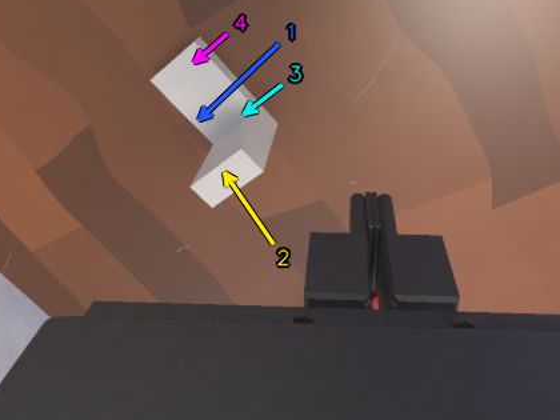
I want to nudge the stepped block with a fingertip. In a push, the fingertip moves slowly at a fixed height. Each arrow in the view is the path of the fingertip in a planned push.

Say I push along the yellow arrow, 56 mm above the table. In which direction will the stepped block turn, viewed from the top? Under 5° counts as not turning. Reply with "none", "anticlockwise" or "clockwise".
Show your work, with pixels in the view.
The push goes from (272, 242) to (225, 173).
In the view, it goes mostly up.
The center of mass is at (226, 130). Projected to the push's height, it's at (213, 155).
The push's line passes through the center of mass.
Pushing up, through the center of mass, slides it with almost no turn.
Answer: none
